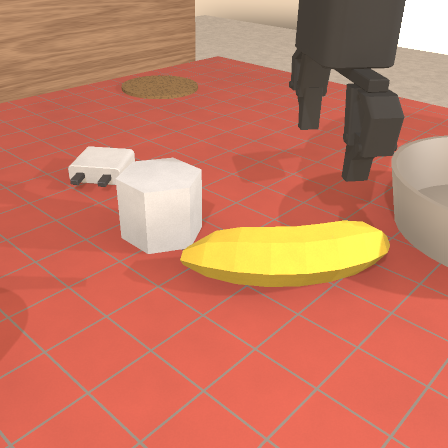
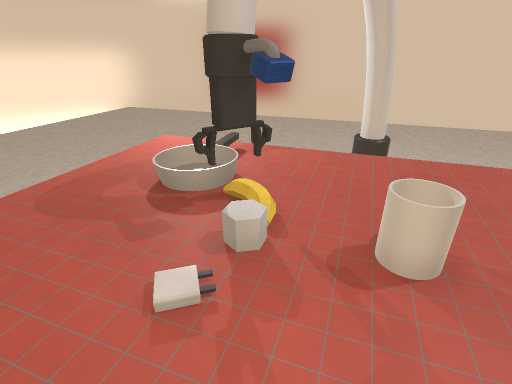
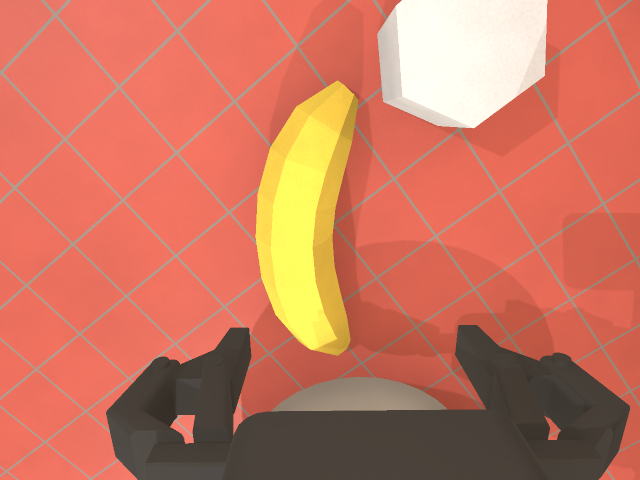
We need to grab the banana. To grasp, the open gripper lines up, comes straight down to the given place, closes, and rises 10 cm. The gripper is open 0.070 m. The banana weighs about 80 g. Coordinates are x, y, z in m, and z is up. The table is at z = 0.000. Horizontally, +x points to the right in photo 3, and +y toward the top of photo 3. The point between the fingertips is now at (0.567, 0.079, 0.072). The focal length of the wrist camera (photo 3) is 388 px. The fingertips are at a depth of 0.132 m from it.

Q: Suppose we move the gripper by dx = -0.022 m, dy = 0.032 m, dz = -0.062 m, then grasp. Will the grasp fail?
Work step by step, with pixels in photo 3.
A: Open fingertips: (223, 209) and (373, 207)
Their height above the table: 0.010 m
Way in: clear.
The fingers overlap it by 0.021 m from their tips.
Width at the pads: 0.036 m
Once gripped, the pads press on it about 10° from head-on.
Weight: about 80 g
Center of mass: (305, 236), 0.015 m horizontally from the middle of where it's gripped
The pads can hold that.
Answer: No.
